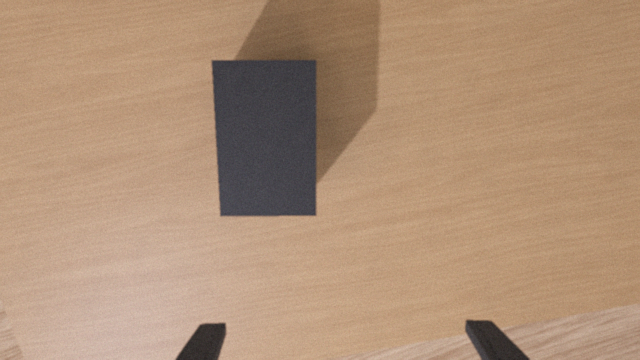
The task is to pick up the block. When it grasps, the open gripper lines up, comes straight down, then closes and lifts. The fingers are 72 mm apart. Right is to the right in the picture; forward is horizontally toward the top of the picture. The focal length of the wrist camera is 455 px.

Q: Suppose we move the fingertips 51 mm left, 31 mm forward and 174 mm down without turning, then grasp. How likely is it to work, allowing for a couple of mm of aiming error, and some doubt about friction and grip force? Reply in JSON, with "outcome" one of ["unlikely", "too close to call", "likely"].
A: {"outcome": "unlikely"}
